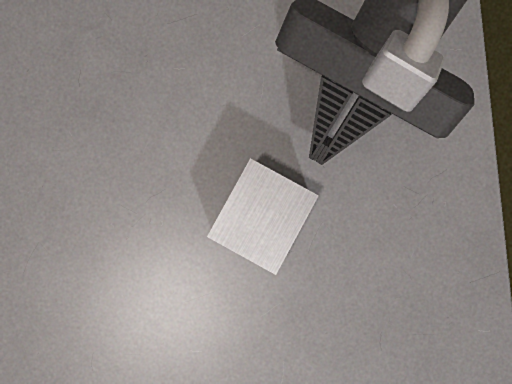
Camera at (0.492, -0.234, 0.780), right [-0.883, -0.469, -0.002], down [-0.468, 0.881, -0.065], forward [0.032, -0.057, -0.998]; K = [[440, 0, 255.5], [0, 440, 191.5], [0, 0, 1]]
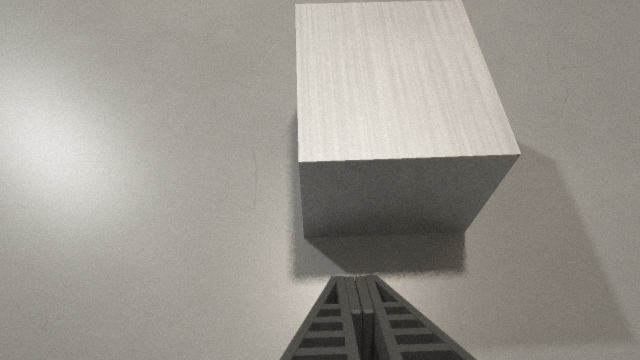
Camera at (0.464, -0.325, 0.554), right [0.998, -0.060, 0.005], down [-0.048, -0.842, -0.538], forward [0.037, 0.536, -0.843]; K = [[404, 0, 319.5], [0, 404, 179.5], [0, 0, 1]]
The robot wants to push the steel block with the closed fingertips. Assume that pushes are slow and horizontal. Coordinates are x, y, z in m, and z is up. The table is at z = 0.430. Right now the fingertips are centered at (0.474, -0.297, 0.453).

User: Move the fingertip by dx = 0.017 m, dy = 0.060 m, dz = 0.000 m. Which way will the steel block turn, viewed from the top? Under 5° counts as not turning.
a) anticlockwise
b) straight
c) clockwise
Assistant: b

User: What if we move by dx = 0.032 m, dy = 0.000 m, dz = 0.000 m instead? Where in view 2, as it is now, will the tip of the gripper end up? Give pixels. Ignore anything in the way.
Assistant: (479, 294)
